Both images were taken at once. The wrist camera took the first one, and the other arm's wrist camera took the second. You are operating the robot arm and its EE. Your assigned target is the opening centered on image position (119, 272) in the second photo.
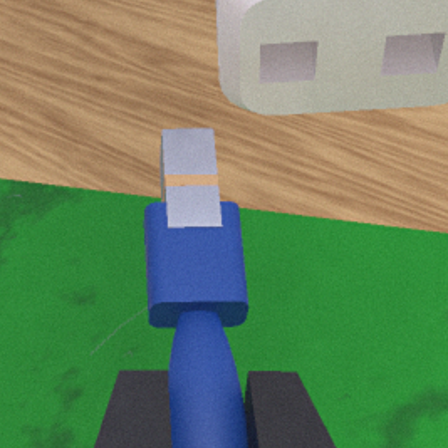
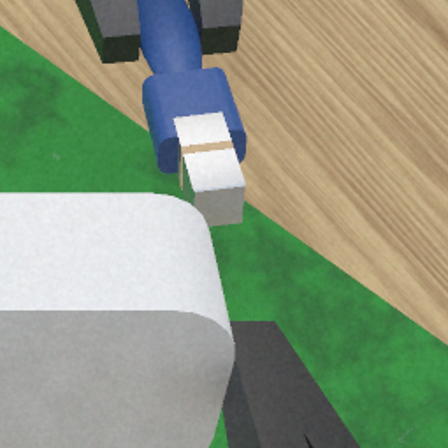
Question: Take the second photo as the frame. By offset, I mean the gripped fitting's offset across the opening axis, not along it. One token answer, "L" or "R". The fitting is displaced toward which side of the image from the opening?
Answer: R
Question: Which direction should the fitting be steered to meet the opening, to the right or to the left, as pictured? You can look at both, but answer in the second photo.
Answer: It should be steered to the left.
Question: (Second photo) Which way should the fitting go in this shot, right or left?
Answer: It should go left.
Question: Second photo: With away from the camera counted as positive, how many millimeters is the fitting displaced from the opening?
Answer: 3.2 mm
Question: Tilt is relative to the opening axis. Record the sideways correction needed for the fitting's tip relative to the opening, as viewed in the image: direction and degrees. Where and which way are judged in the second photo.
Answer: Left, 2°
